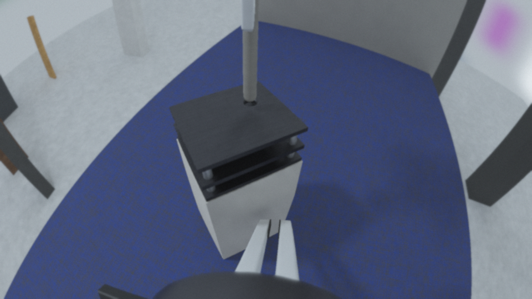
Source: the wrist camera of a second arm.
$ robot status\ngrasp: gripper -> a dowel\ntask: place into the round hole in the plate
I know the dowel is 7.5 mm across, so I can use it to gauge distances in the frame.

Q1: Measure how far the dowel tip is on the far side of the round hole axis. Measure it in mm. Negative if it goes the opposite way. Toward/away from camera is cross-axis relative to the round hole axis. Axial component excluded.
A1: -7.3
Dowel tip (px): (249, 100)
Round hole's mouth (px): (250, 102)
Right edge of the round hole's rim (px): (256, 102)
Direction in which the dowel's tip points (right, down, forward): [-0.04, 0.70, 0.71]
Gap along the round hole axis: 6.2 mm
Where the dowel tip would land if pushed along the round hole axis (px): (249, 109)
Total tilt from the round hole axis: 0°
